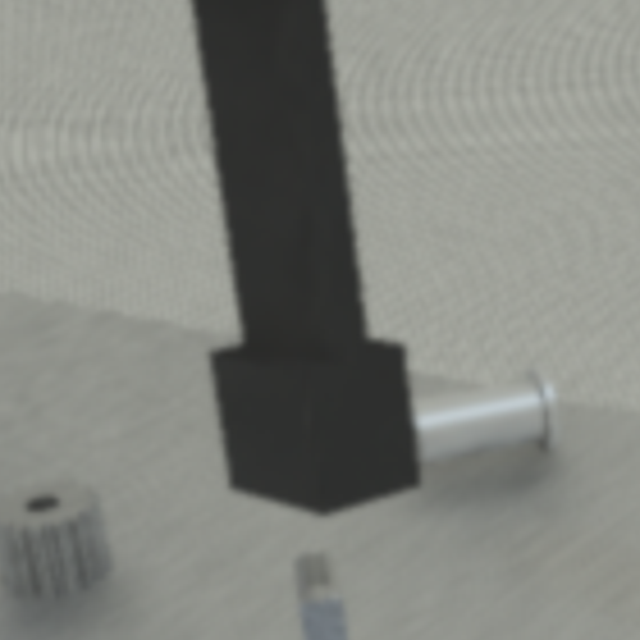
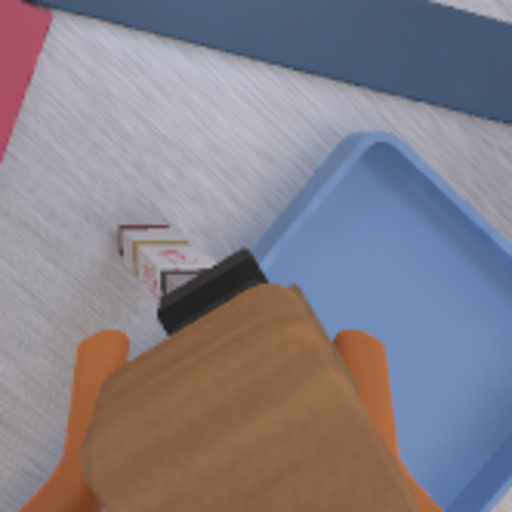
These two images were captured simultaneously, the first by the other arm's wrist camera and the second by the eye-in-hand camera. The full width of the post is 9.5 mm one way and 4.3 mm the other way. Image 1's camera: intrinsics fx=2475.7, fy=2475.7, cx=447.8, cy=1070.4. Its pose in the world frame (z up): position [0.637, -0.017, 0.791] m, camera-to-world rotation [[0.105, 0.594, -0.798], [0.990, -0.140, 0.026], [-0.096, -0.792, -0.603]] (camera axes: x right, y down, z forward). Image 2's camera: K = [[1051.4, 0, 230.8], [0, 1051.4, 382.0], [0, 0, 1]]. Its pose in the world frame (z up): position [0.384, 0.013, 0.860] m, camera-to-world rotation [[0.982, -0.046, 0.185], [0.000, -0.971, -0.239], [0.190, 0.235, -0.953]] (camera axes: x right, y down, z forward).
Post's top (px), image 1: (316, 568)
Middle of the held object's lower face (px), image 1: (324, 488)
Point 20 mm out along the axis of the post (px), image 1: (288, 371)
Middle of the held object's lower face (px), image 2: (220, 303)
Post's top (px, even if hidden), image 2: (212, 306)
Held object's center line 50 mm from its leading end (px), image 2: (232, 375)
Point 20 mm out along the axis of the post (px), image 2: (235, 328)
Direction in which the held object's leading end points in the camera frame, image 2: [-0.04, -0.24, 0.97]
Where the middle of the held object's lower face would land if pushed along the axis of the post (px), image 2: (212, 295)
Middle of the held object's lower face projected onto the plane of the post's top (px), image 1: (335, 566)
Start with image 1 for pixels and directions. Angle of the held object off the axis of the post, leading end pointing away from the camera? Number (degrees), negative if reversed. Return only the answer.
-8.8
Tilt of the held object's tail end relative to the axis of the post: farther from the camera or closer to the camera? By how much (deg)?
Farther, 8.8°
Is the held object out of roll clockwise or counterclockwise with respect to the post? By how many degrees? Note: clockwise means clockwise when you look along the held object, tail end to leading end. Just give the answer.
Counterclockwise, 31.1°
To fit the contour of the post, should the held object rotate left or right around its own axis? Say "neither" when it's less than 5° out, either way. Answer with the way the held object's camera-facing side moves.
Left
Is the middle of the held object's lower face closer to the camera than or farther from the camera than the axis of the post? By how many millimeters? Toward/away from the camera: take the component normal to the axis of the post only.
Farther, 0.1 mm
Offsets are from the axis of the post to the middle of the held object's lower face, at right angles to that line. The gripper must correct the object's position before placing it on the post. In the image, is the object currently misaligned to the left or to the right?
To the right
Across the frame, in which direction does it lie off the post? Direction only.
right
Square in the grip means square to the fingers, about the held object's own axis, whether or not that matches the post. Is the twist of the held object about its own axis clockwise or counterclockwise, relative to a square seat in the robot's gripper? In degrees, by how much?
Counterclockwise, 31.1°
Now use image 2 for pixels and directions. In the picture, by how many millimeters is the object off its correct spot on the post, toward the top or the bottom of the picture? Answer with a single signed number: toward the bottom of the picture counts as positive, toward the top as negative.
-1.9 mm
